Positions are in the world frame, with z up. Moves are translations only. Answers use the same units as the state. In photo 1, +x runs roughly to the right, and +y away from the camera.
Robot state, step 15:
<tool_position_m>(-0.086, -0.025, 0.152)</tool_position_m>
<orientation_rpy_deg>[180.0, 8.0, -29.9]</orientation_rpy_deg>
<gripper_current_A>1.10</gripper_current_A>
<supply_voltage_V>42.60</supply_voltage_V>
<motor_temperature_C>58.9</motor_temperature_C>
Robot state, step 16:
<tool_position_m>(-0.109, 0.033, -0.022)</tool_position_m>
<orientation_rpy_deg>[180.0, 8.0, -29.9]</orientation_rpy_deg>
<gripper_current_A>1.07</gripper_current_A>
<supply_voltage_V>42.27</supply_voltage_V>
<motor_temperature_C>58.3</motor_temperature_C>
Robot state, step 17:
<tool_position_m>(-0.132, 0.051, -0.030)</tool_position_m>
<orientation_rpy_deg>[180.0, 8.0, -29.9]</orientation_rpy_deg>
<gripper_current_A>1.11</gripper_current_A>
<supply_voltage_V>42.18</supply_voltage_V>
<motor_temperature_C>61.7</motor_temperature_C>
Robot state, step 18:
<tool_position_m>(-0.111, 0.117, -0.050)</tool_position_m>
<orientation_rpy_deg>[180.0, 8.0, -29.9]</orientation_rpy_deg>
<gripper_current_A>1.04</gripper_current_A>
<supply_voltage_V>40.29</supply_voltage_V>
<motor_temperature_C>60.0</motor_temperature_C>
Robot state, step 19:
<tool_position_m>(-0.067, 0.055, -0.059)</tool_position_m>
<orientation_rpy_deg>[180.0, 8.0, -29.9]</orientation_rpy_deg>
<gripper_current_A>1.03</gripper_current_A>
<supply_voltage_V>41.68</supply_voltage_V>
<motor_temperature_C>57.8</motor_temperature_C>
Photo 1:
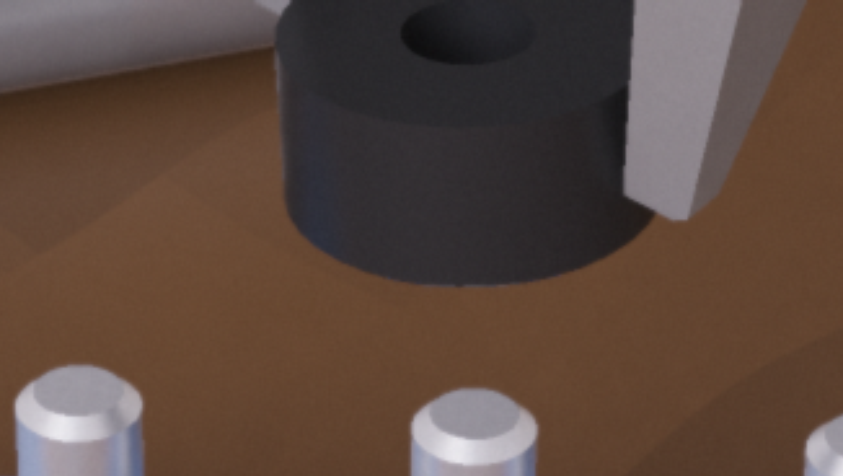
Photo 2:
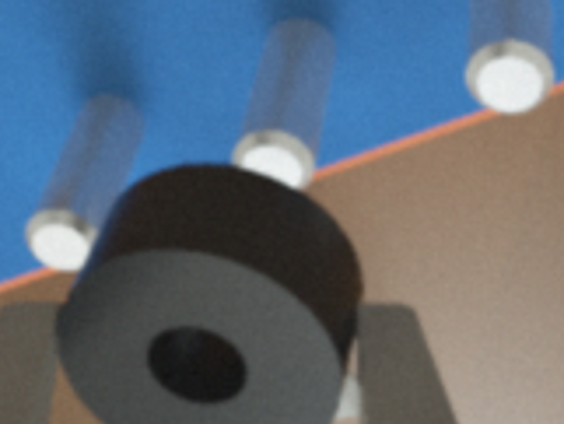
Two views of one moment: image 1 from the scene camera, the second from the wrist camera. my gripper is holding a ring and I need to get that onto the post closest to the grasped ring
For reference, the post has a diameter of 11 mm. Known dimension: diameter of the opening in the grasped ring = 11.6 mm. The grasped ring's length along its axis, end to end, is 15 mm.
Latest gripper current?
1.03 A
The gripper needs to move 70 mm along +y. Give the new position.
(-0.067, 0.125, -0.059)
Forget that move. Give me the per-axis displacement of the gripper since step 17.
(0.065, 0.004, -0.029)
